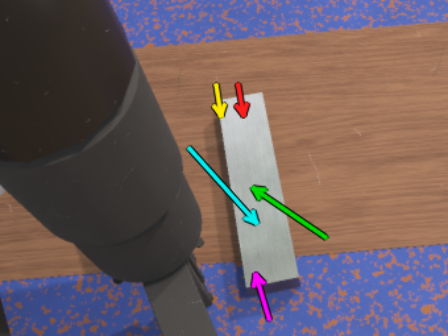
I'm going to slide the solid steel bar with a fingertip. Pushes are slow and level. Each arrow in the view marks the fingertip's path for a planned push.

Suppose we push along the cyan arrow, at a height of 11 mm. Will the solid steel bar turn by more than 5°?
Yes
